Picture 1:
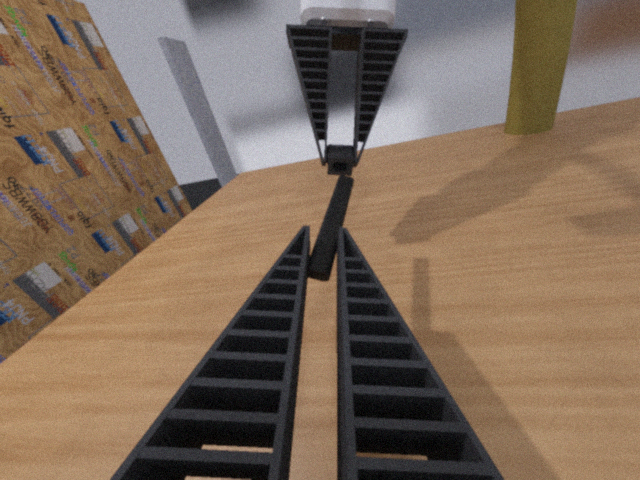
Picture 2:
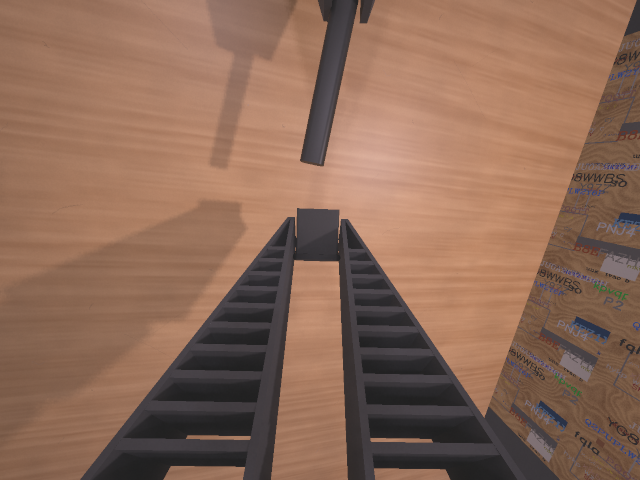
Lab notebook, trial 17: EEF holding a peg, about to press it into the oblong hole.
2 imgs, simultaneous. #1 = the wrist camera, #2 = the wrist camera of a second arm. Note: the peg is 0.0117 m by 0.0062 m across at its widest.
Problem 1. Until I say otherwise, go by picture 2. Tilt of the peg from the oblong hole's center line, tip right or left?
Left
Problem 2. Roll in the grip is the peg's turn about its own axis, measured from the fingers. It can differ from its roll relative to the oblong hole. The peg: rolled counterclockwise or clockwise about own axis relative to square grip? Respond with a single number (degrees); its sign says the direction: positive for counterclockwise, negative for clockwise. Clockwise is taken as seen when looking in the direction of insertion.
-6
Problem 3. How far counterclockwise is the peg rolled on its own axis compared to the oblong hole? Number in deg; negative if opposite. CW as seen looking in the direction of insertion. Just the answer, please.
-6
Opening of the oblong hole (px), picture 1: [340, 166]
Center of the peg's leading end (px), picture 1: [346, 180]
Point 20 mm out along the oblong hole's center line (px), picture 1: [340, 179]
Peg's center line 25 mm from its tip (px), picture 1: [340, 198]
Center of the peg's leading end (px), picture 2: [311, 163]
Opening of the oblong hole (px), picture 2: [318, 209]
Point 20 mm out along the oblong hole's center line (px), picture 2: [319, 167]
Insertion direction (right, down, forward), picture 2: [-0.03, 0.99, 0.10]
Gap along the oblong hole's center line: 21.6 mm
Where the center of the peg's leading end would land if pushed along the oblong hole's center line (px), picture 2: [310, 208]
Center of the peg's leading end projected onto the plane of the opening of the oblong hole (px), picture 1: [345, 166]
